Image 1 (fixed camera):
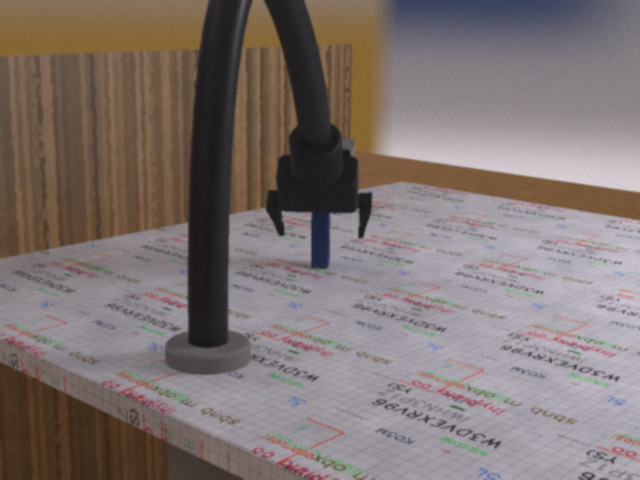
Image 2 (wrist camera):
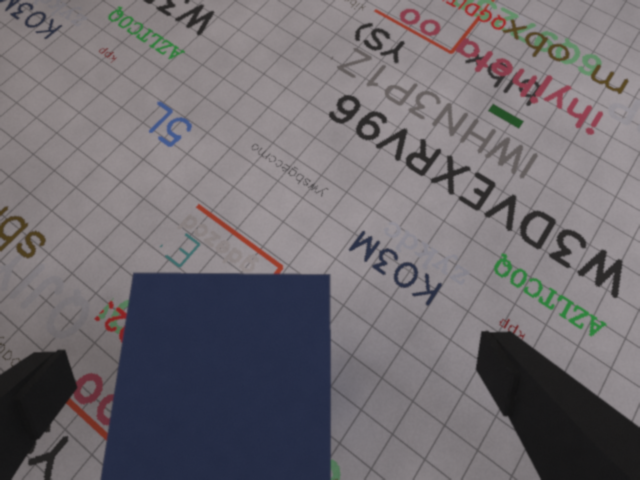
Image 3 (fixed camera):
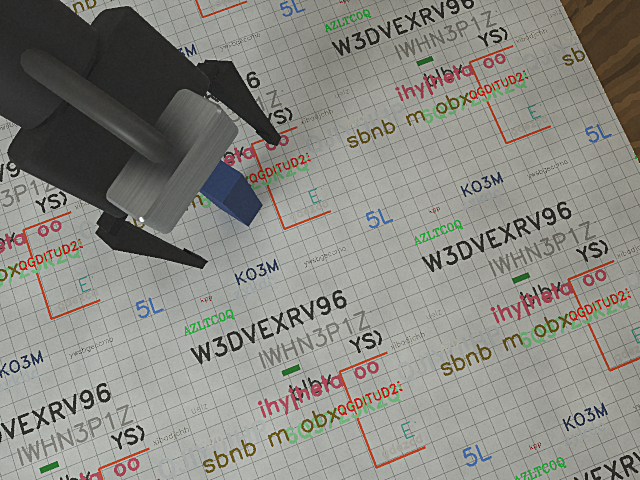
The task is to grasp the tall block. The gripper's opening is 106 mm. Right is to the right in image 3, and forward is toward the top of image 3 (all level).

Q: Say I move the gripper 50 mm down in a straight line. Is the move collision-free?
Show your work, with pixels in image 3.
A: Path of the gripper's tip: (239, 201) to (249, 212)
Height above the table: 45 mm to -5 mm
After 41 mm, a finger hits the table at (274, 158).
Answer: No
